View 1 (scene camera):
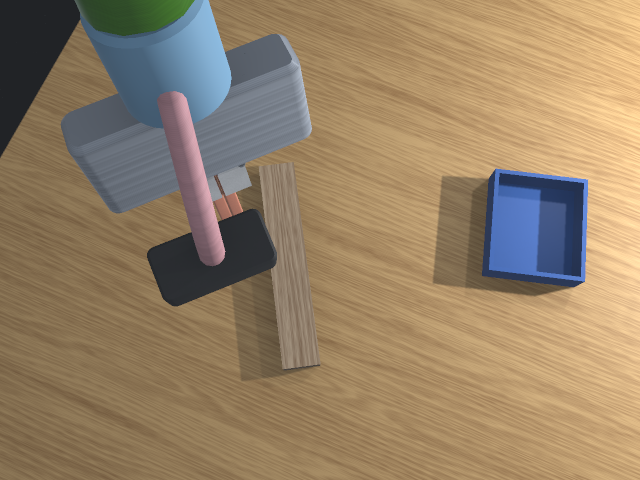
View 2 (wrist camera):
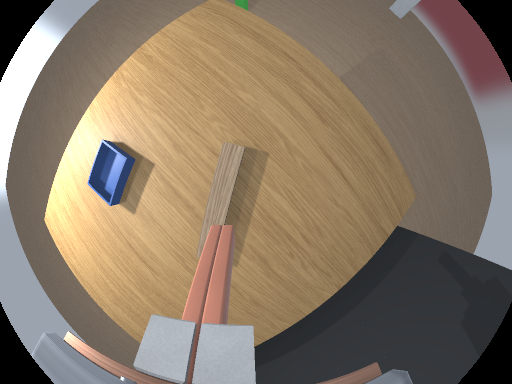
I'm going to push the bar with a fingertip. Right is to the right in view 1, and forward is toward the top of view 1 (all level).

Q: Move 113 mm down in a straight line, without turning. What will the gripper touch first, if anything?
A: Nothing
